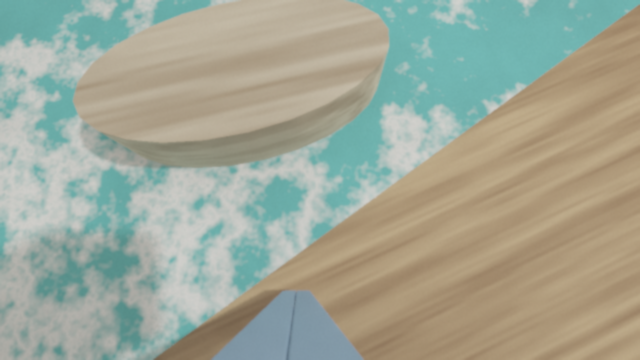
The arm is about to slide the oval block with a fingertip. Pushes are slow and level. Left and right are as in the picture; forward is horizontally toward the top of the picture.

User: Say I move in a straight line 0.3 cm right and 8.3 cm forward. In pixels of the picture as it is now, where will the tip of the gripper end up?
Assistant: (307, 73)

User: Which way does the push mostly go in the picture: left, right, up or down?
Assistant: up

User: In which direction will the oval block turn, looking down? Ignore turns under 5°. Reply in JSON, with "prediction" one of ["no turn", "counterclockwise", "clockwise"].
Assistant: {"prediction": "counterclockwise"}
